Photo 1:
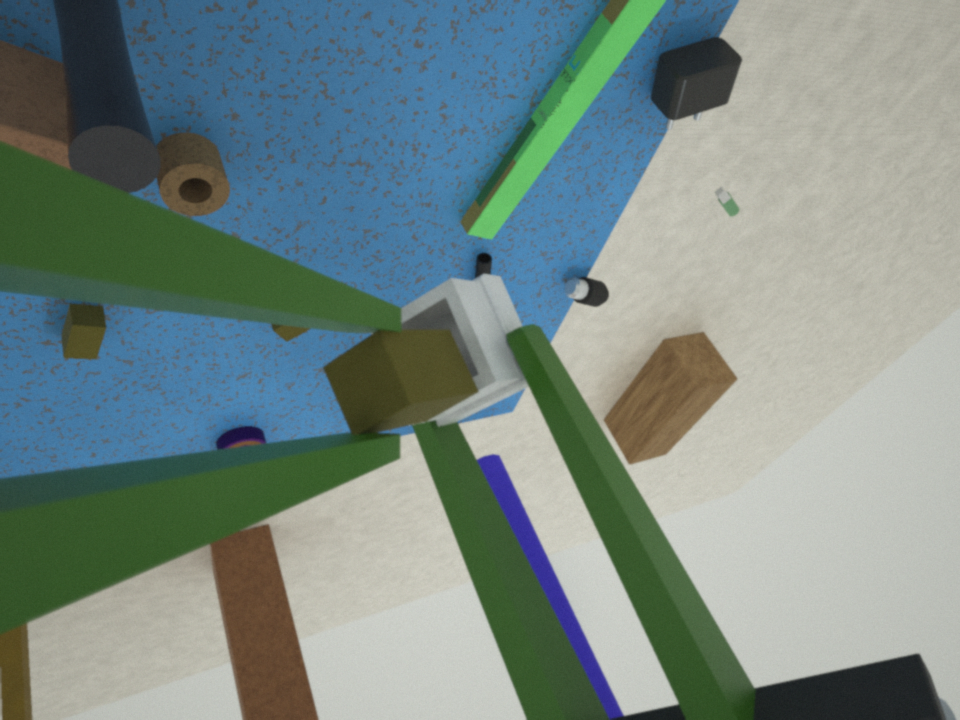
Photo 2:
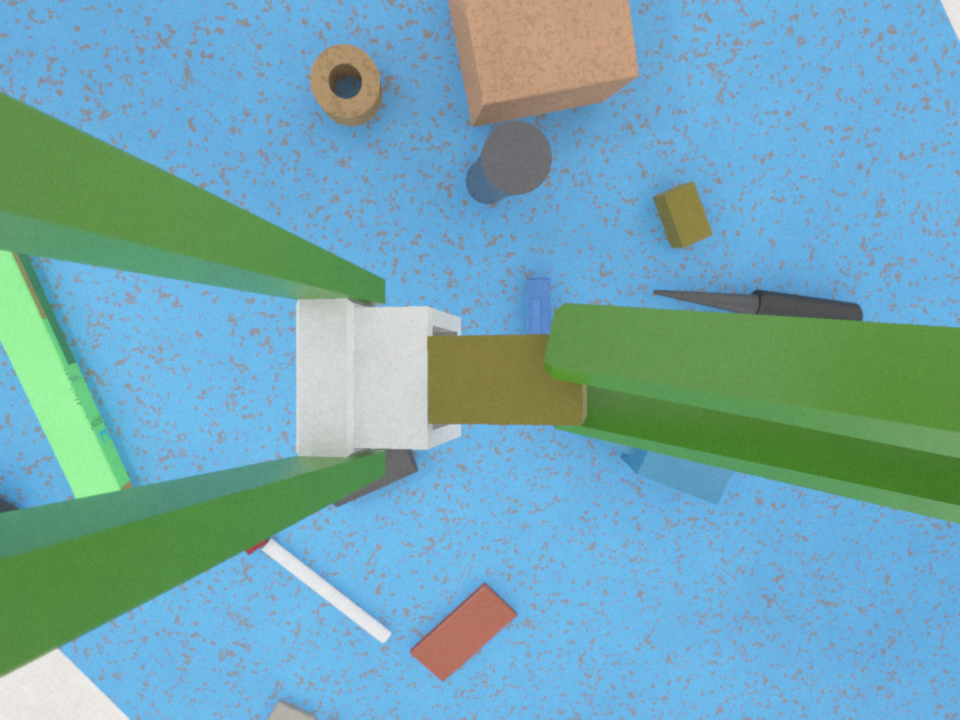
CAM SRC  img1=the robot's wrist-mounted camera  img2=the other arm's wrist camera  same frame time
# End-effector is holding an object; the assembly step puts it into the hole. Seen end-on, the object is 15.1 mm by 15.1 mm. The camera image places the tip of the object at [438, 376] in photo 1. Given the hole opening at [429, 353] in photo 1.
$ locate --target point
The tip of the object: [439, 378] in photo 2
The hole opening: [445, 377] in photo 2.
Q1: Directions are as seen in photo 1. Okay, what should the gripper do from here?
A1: Turn the object 2 degrees clockwise, as seen from its rear end. Shift the object 5.1 mm toward the top of the picture and 2.0 mm further from the camera. Then slide it straight in.

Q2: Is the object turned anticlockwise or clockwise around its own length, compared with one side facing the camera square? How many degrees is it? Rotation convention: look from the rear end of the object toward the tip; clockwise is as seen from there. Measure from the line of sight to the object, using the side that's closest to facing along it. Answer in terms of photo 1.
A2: Anticlockwise, 21 degrees

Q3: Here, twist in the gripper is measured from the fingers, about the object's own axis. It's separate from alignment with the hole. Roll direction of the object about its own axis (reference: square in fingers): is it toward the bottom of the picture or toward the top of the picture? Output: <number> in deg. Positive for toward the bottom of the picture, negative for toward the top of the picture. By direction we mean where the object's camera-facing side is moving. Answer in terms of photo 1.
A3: -27
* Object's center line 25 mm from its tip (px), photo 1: [369, 384]
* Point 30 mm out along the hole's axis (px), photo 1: [342, 358]
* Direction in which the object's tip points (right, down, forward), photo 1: [0.46, -0.06, 0.89]
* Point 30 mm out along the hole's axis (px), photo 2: [605, 377]
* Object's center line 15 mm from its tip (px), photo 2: [520, 377]
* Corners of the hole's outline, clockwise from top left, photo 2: [432, 325], [457, 331], [457, 422], [432, 430]
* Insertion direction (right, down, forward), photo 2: [-0.98, 0.00, 0.20]
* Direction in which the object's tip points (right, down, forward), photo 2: [-0.98, 0.01, 0.20]
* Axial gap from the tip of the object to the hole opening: 0.2 mm
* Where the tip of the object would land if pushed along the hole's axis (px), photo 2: [438, 378]
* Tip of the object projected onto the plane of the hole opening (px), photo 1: [438, 376]

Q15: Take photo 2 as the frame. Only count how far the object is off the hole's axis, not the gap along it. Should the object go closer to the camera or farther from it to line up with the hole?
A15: Farther

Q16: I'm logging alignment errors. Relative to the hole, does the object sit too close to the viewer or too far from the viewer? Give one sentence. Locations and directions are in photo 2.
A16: It sits too close to the viewer.
